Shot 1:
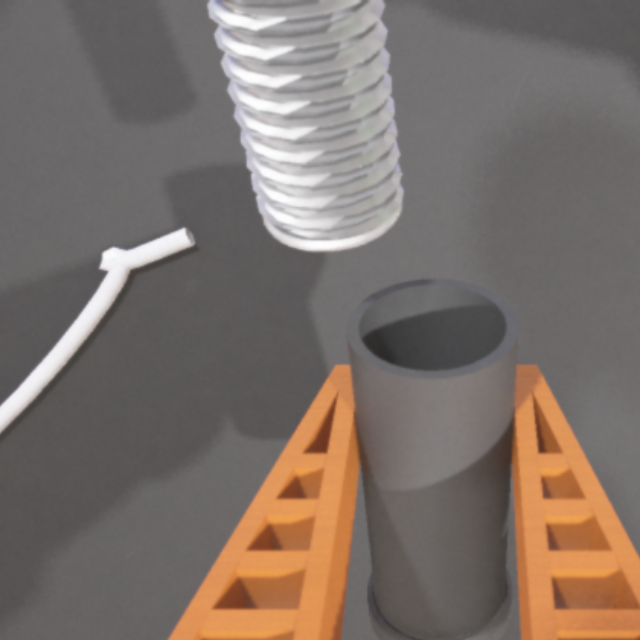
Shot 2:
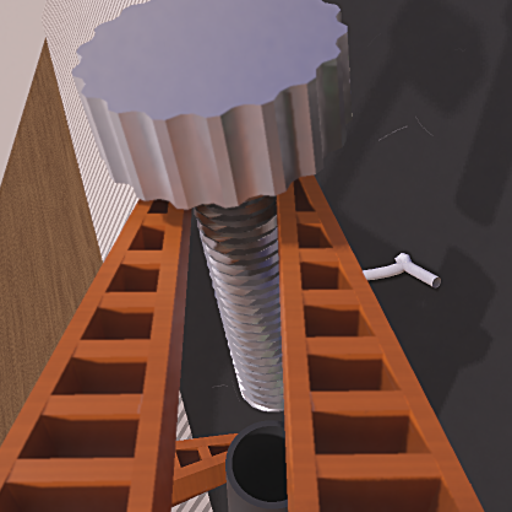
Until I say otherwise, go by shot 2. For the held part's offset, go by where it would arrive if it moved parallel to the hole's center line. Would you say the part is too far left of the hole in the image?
No
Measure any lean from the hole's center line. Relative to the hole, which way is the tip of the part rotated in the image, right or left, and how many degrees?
Right, 7 degrees
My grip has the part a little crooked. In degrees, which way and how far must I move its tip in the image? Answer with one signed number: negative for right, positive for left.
7°
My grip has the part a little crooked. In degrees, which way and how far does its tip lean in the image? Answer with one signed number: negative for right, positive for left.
-7°
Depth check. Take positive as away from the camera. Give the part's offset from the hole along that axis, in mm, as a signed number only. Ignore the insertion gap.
+15.2
